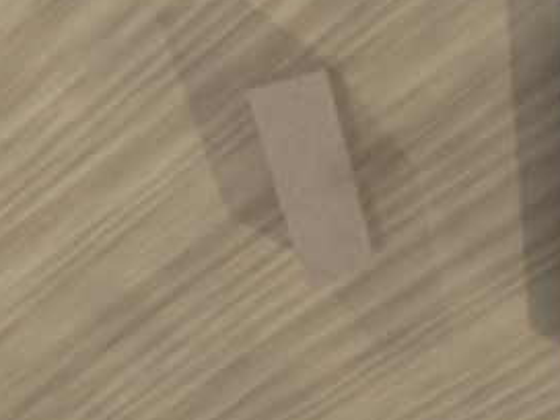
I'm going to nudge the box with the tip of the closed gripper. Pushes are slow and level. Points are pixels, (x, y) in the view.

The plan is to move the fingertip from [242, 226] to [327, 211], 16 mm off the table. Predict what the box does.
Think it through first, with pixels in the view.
In the view, it goes mostly right.
The center of mass is at [315, 174].
The push's line passes below the center of mass.
Pushing right, below the center of mass, turns it counterclockwise.
Answer: It slides, and turns counterclockwise by about 30° (seen from above).
